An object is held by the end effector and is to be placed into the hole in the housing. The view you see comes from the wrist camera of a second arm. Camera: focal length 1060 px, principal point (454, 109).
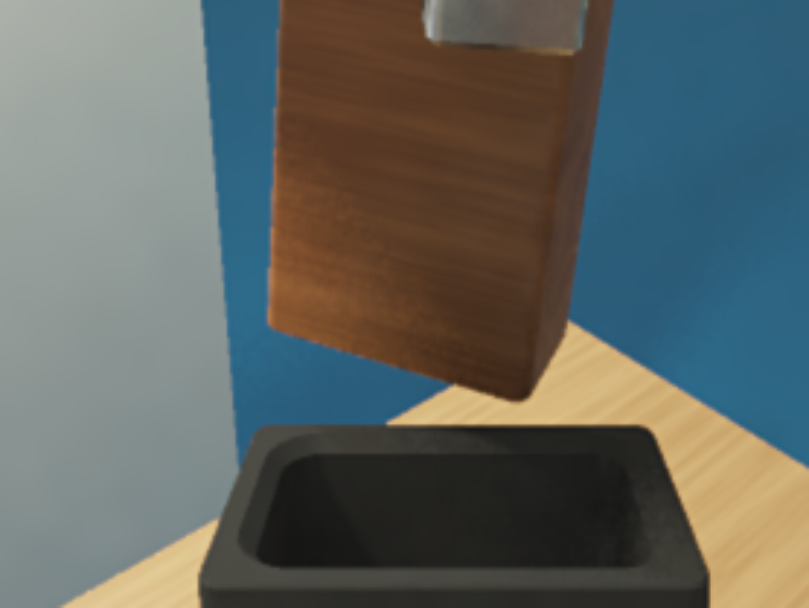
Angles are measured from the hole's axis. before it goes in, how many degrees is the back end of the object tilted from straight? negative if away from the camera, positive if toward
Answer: +10°

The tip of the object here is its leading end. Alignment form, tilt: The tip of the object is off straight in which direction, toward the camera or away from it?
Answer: The tip is off straight by 10° away from the camera.

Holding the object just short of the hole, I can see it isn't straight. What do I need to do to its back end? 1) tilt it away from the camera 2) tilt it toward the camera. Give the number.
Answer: 1

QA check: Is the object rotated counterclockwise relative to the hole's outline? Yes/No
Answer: No

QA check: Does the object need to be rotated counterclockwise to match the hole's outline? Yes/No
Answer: Yes

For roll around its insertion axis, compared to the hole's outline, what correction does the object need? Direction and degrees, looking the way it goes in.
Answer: Counterclockwise 21°

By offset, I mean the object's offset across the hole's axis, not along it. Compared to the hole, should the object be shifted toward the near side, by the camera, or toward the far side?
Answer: Toward the near side, 24.5 mm.

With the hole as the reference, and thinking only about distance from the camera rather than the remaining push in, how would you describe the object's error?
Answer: Further from the camera than the target

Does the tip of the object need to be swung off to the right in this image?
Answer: Yes.

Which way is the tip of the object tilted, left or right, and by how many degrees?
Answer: Left, 5 degrees

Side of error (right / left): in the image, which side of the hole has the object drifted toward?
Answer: Left

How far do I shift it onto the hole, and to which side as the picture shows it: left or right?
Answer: 4.6 mm to the right
